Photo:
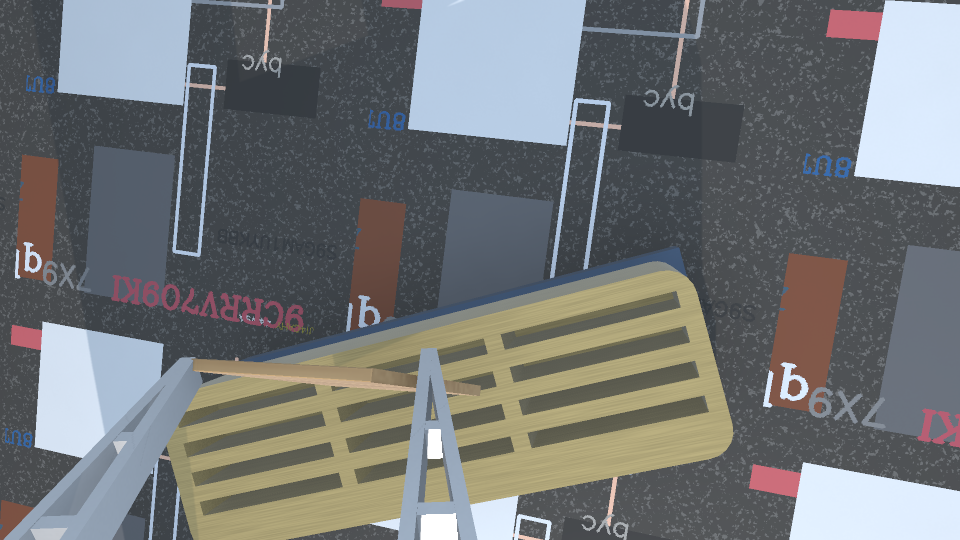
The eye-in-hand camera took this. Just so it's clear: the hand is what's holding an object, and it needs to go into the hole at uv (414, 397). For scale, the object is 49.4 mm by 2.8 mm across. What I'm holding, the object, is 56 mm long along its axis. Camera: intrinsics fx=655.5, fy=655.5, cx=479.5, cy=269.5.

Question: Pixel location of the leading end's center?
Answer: (403, 385)

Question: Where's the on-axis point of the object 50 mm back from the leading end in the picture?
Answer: (292, 371)

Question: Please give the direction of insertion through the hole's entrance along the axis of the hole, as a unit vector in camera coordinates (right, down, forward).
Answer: [0.20, -0.07, 0.98]

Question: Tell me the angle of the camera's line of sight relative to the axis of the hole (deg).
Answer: 23 degrees

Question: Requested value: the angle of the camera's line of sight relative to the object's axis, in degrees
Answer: 30 degrees

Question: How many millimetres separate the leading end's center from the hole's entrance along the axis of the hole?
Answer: 8 mm

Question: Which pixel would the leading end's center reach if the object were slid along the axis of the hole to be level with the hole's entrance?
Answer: (411, 380)

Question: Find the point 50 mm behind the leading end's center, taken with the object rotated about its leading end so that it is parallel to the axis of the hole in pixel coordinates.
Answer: (331, 440)

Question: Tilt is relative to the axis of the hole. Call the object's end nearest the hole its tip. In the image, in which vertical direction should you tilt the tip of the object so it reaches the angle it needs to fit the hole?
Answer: Up

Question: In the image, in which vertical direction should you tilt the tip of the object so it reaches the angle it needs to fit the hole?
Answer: Up

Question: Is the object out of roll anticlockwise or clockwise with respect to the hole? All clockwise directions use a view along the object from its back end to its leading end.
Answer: clockwise

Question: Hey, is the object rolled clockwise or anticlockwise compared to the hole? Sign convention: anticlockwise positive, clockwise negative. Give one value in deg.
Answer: -15

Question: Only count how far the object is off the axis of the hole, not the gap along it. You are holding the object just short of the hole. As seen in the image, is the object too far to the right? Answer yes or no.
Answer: No

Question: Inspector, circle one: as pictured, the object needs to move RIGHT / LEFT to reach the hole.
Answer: Right

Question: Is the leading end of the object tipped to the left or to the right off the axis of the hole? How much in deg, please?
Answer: right, 12 degrees

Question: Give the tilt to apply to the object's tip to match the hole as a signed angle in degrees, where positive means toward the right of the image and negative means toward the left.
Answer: -12°

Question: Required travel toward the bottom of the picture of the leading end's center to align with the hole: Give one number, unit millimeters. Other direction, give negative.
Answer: 5

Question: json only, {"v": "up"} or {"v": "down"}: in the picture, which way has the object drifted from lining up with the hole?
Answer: {"v": "up"}

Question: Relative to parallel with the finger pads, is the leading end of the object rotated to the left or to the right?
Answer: right
